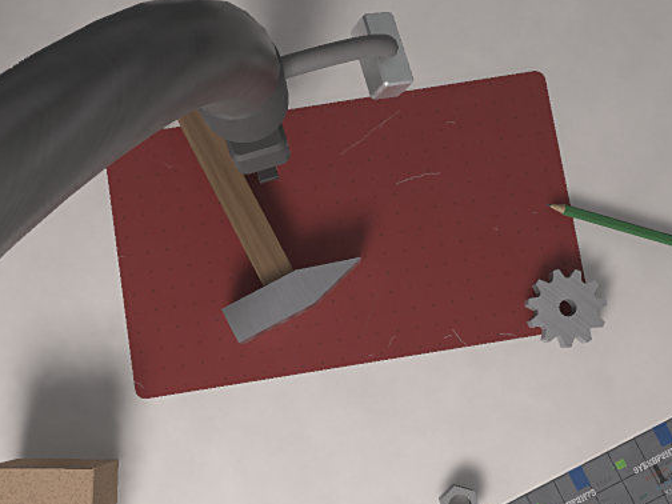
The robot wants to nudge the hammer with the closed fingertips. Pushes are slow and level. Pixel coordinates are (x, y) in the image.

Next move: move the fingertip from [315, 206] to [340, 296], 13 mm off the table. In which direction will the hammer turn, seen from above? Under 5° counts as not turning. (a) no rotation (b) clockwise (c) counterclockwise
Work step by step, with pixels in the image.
In the image, it goes mostly down.
The center of mass is at [279, 289].
The push's line passes right of the center of mass.
Pushing down, right of the center of mass, turns it clockwise.
Answer: b
